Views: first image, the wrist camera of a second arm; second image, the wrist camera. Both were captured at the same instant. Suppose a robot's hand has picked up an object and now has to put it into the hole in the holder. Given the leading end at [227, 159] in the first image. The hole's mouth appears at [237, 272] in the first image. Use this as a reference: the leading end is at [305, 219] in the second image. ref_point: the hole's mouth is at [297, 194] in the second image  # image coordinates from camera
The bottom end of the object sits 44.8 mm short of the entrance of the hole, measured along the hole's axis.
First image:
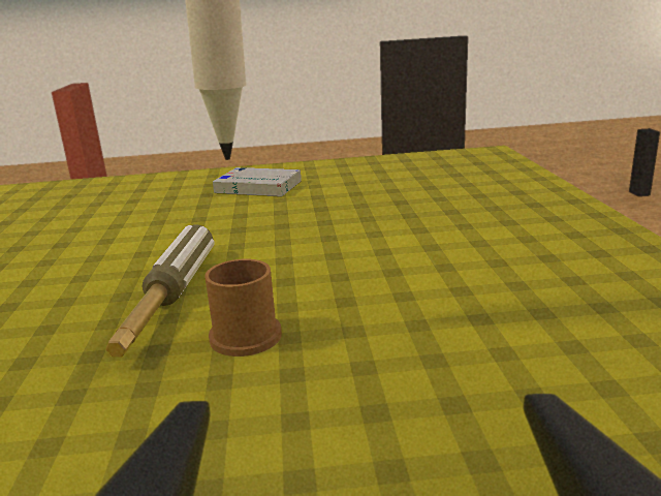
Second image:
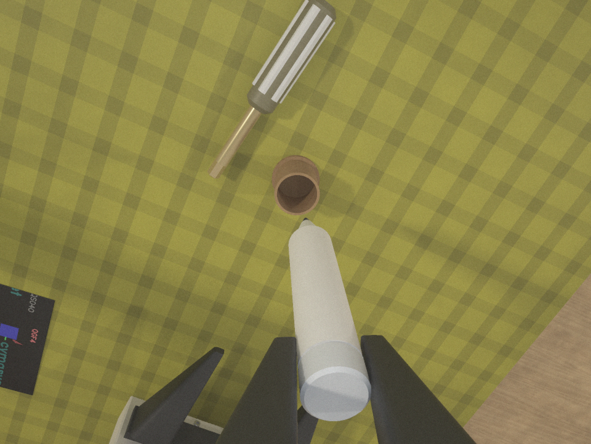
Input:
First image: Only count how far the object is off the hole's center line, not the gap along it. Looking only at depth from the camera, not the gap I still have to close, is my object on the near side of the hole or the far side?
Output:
It's on the far side.
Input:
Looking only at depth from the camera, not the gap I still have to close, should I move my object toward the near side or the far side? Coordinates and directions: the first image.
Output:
Toward the near side.
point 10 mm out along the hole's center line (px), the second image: [297, 200]
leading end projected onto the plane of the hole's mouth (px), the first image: [240, 267]
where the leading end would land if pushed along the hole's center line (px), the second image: [301, 188]
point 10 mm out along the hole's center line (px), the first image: [235, 248]
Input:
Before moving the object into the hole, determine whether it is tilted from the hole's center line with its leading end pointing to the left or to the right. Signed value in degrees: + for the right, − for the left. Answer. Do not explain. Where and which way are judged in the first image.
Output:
-1
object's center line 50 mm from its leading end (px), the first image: [214, 18]
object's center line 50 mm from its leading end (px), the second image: [314, 272]
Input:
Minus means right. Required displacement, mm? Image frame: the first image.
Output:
1.4 mm
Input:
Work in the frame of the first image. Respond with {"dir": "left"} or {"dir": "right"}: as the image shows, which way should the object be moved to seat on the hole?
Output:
{"dir": "left"}
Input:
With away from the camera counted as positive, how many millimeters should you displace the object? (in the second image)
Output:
3.4 mm
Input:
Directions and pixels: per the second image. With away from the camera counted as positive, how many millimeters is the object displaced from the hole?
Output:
-3.4 mm
